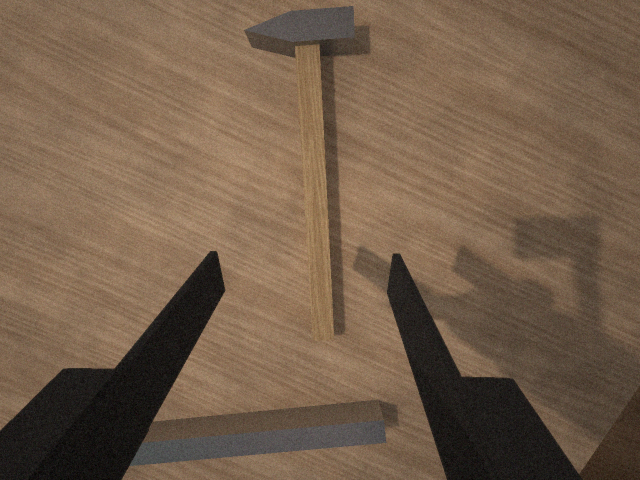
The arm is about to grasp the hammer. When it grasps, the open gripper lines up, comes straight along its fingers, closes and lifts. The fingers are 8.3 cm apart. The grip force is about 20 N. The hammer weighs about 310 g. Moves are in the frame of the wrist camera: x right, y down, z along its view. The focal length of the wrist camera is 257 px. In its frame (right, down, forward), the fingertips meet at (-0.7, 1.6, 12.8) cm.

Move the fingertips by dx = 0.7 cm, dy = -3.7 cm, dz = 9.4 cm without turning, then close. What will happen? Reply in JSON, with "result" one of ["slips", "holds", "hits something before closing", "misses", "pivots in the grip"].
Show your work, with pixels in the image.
Open fingertips: (271, 215) and (367, 215)
Their height above the table: 1.8 cm
Way in: clear.
The fingers overlap it by 0.3 cm from their tips.
Width at the pads: 1.9 cm
Once gripped, the pads press on it about 10° from head-on.
Weight: about 310 g
Center of mass: (311, 64)
That's more twist than the pads can resist.
Answer: {"result": "pivots in the grip"}

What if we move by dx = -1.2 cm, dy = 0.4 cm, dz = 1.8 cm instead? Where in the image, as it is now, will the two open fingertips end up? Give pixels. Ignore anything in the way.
(213, 274) and (359, 276)

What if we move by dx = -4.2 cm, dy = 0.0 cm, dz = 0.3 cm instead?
(142, 270) and (303, 272)
